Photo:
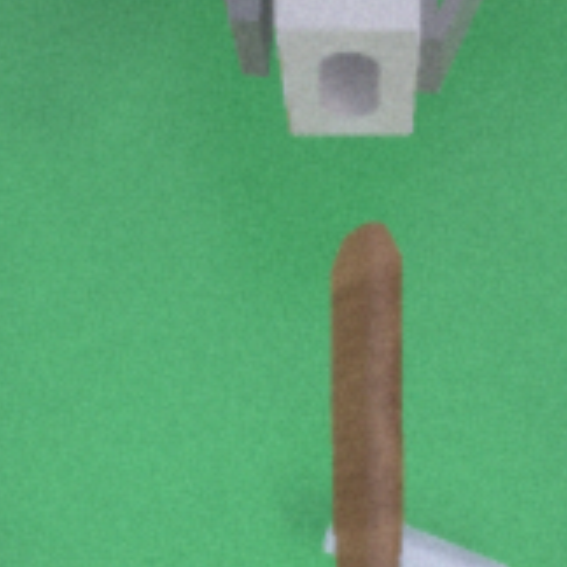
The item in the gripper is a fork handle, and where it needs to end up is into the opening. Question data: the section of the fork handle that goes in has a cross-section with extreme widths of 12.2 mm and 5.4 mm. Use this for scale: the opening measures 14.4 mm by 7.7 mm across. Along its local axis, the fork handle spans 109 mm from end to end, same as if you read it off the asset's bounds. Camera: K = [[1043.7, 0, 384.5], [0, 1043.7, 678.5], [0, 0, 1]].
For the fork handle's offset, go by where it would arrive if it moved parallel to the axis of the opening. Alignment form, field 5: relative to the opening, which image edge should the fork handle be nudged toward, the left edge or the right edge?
Left edge

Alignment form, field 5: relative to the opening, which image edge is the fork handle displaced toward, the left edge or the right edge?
Right edge

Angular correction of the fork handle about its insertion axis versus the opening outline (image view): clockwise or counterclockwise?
counterclockwise

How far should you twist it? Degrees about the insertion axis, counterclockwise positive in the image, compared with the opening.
+32
